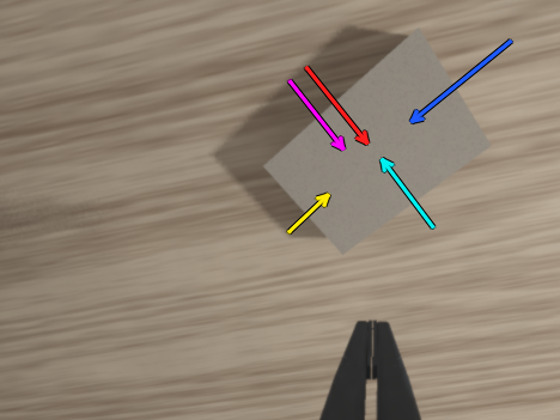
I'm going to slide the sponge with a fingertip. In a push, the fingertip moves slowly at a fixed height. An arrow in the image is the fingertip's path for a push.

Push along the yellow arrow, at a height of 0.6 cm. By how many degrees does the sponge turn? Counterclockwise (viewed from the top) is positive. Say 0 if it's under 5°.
0
